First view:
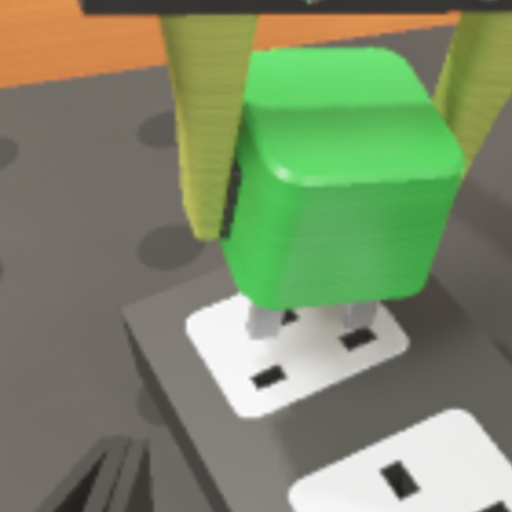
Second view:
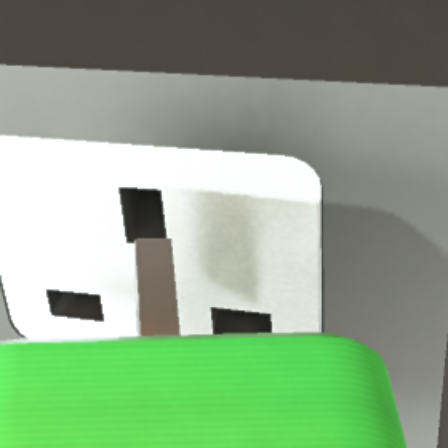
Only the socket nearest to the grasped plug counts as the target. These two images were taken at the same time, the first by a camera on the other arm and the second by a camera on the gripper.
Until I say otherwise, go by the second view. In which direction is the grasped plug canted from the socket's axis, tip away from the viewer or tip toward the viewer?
toward

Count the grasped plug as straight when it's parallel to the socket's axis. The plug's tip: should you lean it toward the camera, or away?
away

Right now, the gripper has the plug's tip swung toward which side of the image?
Left

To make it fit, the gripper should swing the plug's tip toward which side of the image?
Right

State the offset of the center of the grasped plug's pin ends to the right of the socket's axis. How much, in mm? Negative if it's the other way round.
1.4

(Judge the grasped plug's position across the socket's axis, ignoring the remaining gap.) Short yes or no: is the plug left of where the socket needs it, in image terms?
No

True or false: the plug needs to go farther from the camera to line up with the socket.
True

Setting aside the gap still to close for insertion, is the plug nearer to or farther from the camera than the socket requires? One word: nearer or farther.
nearer

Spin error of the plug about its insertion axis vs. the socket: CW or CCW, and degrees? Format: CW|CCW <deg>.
CW 8

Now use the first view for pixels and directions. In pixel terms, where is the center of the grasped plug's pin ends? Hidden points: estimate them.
(295, 297)

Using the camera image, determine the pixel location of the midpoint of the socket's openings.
(295, 331)

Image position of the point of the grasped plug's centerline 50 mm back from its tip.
(341, 120)

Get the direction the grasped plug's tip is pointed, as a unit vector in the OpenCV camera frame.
[-0.22, 0.75, 0.63]

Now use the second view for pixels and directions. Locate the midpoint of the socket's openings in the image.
(149, 262)

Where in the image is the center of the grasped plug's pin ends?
(150, 298)

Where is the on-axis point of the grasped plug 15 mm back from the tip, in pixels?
(158, 416)

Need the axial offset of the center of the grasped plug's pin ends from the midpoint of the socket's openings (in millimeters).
7.7 mm

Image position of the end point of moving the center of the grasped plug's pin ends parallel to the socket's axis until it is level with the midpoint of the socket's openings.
(164, 251)

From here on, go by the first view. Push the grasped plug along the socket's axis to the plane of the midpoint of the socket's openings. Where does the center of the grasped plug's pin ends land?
(299, 322)

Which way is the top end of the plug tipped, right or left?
It's tipped right.
